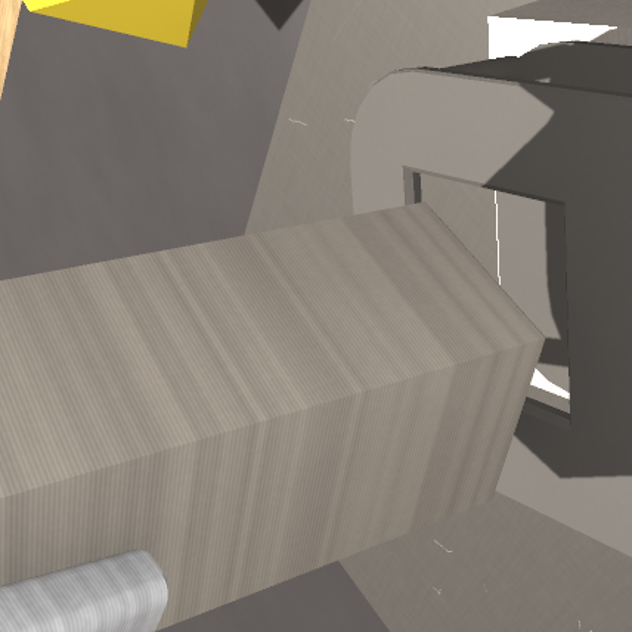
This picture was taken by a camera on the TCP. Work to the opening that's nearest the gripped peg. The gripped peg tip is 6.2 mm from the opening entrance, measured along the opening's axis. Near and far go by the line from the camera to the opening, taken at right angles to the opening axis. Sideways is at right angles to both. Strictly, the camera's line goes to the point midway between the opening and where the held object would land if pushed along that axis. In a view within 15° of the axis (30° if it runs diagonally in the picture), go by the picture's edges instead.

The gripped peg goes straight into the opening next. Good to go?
Not yet. Tilt the gripped peg's tail end 6° down in the image and 7° towards the camera, pivoting on its tip. Turn it 24° counterclockwise, as seen from its tail end. Shift the gripped peg 6.0 mm up in the image. Then slide it straight in.
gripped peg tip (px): (465, 347)
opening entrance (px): (482, 292)
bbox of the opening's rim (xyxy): [407, 172, 565, 422]
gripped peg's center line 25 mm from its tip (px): (295, 395)
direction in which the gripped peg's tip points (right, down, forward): [0.79, -0.13, 0.60]
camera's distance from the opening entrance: 15.7 cm
